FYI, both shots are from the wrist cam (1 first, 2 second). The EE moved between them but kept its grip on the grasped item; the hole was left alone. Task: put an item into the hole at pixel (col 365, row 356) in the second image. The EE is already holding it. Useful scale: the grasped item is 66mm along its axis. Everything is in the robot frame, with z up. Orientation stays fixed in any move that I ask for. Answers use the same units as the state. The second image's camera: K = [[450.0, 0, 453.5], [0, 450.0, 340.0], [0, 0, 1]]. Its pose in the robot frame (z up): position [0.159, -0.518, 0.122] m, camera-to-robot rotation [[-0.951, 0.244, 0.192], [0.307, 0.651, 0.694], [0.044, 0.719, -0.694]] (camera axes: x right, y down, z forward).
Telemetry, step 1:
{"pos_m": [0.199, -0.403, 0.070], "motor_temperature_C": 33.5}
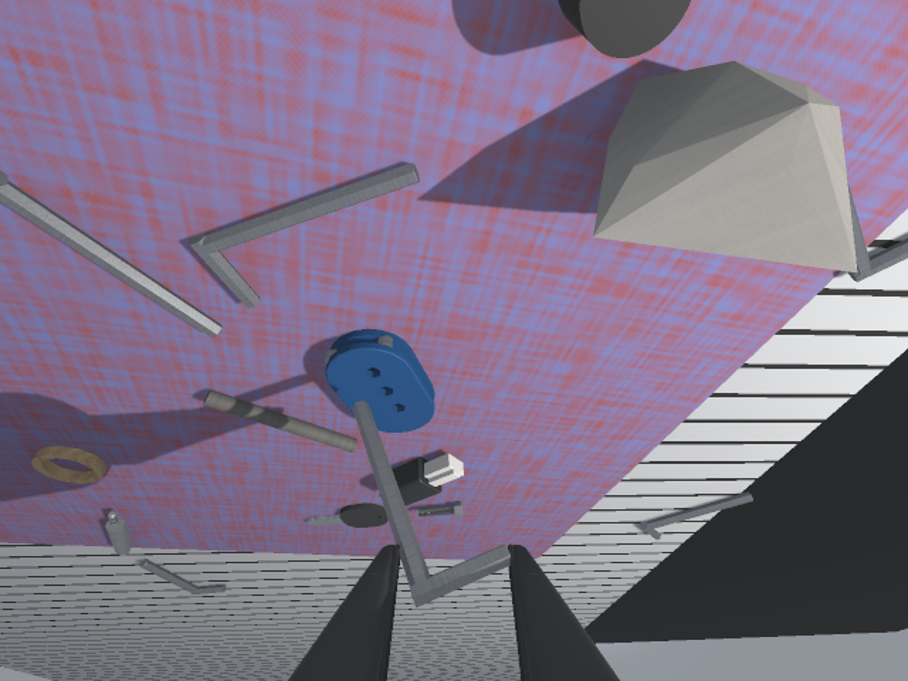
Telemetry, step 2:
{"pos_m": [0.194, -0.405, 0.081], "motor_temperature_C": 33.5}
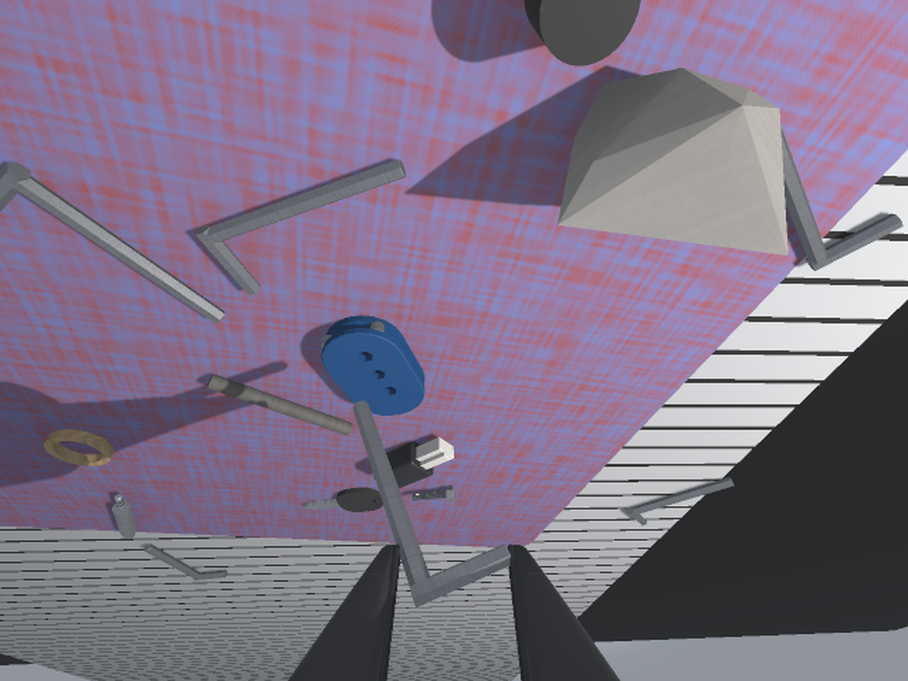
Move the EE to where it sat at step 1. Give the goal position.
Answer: [0.199, -0.403, 0.070]

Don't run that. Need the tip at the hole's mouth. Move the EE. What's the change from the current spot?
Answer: [0.000, 0.000, -0.022]

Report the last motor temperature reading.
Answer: 33.5 C
